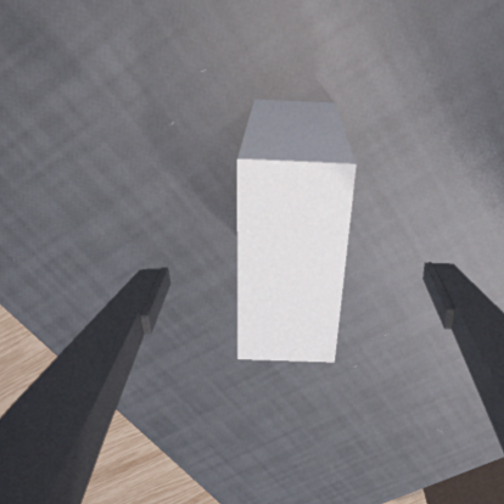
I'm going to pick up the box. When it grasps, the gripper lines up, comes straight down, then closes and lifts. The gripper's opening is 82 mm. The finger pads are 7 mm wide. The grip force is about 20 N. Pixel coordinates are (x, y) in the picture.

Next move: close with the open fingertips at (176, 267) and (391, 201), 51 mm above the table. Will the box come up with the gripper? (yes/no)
yes
